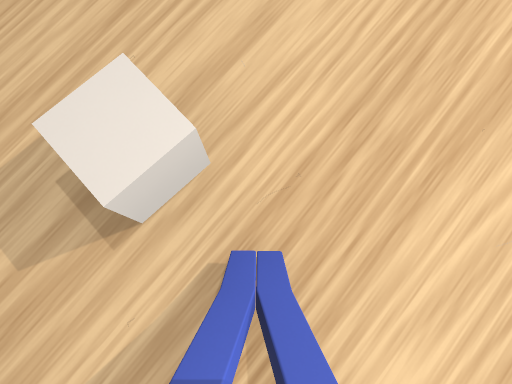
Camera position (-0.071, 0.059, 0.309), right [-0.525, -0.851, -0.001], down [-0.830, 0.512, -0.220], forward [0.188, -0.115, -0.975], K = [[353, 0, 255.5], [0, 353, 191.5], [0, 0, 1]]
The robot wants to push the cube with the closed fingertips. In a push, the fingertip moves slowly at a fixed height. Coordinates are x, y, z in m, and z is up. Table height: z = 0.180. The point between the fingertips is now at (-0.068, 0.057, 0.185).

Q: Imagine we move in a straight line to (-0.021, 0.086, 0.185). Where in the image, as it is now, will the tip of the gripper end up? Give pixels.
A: (119, 189)

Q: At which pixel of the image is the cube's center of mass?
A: (133, 146)

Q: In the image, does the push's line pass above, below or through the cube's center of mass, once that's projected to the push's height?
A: Below it

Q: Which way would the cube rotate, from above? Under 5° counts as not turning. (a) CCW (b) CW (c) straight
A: b
